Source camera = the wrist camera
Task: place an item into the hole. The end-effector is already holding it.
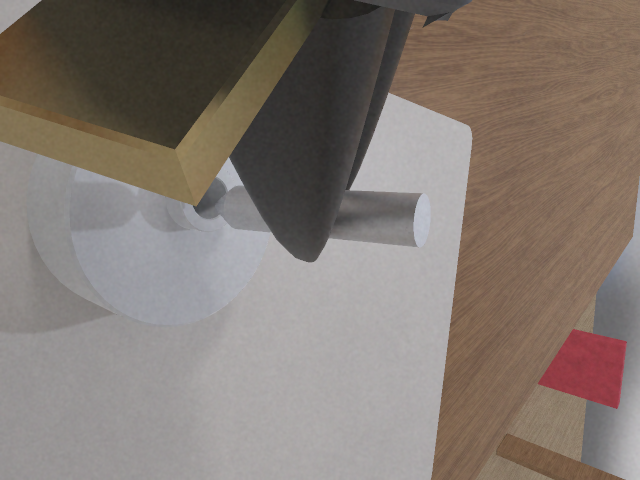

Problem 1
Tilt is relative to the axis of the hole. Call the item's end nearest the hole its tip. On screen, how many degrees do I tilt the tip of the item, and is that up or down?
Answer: 2.9°, up
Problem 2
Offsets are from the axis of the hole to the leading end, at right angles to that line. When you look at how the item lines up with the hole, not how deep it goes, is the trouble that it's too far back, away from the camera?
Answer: No
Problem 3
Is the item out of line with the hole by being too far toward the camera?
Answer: Yes
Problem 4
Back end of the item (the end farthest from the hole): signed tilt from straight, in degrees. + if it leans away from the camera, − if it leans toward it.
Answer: 10.9°
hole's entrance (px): (210,198)
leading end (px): (218,206)
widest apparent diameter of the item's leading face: 10 px
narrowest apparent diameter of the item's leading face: 7 px
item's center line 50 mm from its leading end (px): (369,216)
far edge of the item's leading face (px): (222,206)
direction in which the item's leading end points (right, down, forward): [-0.87, -0.09, 0.49]
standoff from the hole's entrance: 7.6 mm
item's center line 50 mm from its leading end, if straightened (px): (348,224)
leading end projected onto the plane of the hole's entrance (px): (203,204)
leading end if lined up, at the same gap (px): (225,200)
